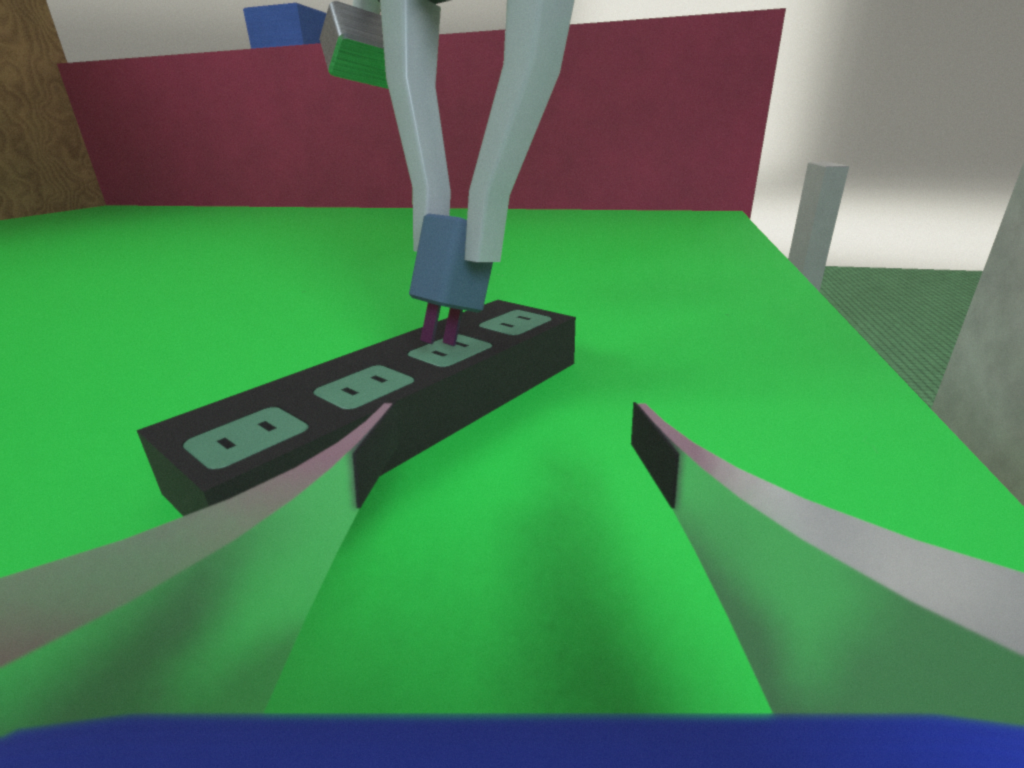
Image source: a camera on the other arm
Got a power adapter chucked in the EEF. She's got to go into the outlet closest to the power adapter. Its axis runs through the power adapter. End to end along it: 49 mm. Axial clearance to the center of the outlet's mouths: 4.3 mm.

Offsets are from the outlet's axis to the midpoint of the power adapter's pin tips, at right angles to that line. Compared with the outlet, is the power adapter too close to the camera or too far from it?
Too close

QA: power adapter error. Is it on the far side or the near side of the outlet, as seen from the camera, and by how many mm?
Near side, 4.1 mm

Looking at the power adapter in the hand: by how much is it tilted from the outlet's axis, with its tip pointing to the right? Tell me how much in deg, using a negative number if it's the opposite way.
-16.5

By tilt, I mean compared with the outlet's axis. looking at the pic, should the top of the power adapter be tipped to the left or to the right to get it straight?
left

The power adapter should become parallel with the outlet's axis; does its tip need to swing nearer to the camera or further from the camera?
Further

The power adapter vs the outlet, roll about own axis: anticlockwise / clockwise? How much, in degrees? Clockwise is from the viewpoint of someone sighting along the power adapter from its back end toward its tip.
0.0 degrees

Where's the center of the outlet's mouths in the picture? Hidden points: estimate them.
[450, 348]

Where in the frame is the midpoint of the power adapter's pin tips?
[437, 343]

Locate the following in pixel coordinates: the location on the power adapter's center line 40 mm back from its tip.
[458, 245]

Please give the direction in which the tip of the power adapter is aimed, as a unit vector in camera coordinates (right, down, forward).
[-0.22, 0.96, 0.16]

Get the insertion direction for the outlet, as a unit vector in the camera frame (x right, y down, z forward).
[0.02, 0.90, 0.44]

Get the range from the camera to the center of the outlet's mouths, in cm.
22.1 cm

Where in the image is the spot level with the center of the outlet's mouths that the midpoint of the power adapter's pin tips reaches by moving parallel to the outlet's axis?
[438, 353]
